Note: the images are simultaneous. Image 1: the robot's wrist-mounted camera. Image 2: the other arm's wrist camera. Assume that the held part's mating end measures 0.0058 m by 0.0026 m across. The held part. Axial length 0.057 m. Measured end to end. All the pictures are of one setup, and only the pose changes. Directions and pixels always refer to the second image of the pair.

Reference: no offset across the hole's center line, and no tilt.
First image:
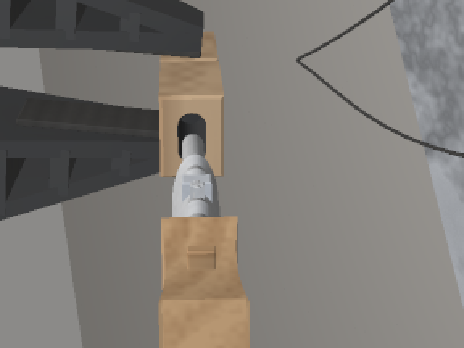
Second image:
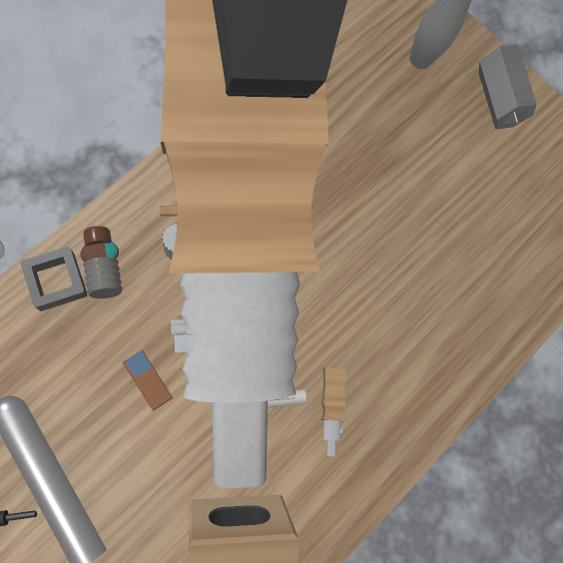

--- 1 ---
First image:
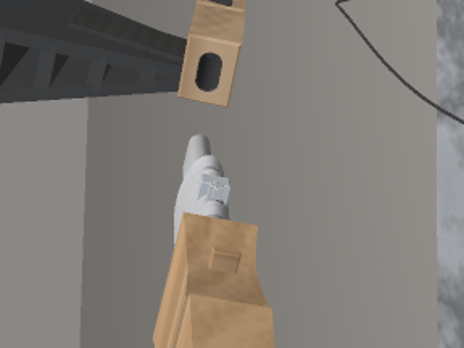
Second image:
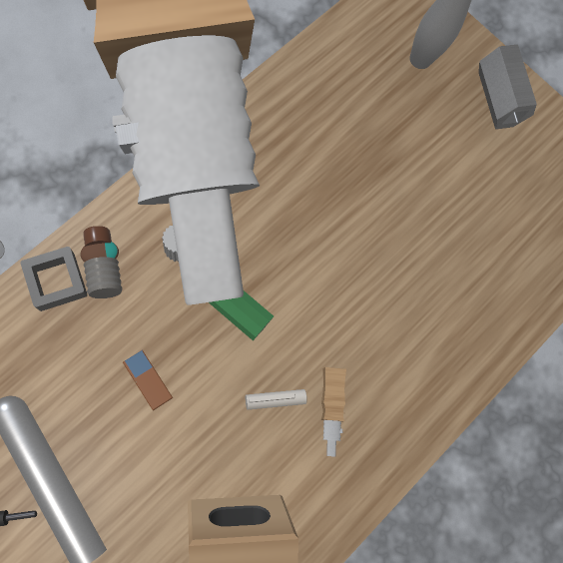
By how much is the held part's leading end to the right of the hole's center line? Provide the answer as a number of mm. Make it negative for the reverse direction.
-2.5
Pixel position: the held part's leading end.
(214, 300)
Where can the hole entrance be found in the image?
(239, 515)
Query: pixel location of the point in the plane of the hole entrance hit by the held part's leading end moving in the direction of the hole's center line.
(216, 515)
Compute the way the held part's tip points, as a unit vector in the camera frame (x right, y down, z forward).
[0.15, 0.98, 0.14]
